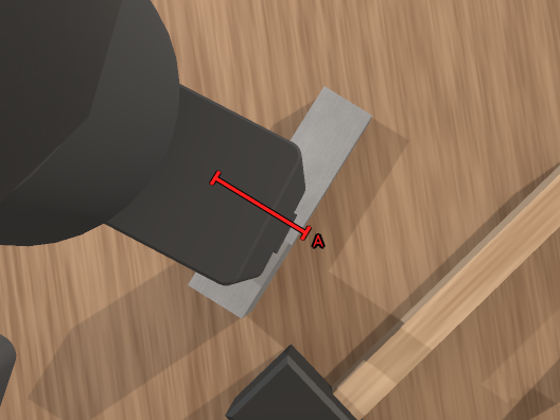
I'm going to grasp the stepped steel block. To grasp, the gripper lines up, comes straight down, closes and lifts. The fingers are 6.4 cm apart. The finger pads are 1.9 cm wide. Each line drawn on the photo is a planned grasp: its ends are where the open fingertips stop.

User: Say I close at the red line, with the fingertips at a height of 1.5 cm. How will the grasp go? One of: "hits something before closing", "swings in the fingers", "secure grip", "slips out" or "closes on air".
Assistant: secure grip
